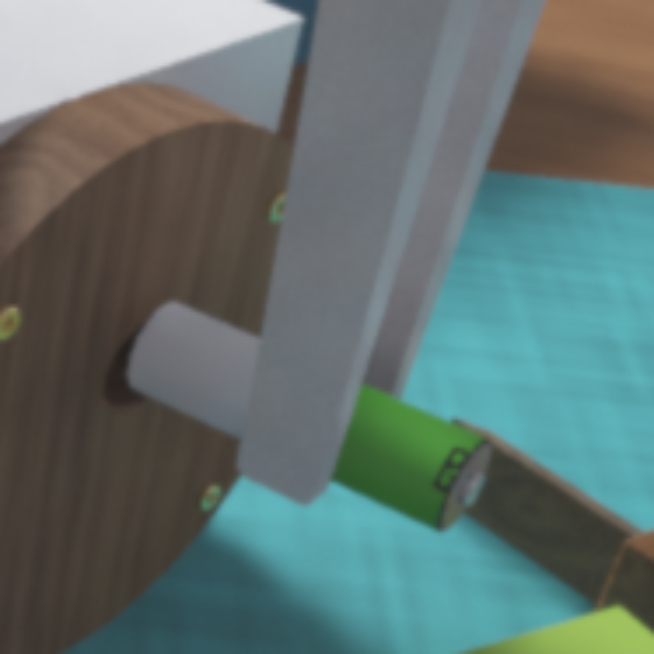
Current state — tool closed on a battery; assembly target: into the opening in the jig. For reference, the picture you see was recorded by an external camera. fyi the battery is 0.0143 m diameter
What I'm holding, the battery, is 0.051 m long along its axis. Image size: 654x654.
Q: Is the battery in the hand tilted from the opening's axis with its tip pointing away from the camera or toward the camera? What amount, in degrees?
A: toward, 8°
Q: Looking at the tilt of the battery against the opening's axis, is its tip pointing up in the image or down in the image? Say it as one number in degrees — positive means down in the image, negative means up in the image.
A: 6
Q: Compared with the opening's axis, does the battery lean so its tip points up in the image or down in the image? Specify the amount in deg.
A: down, 6°
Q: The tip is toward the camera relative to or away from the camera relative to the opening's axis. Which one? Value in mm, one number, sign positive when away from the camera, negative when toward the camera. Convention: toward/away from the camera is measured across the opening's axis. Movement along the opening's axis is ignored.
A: -4
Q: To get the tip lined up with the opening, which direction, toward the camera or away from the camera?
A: away
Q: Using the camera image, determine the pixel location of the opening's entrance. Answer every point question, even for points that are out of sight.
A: (140, 365)
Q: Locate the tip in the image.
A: (153, 345)
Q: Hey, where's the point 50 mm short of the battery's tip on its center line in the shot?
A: (466, 486)
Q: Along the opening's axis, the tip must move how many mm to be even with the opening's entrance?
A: 2 mm
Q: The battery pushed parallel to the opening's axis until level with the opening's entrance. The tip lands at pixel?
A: (140, 337)
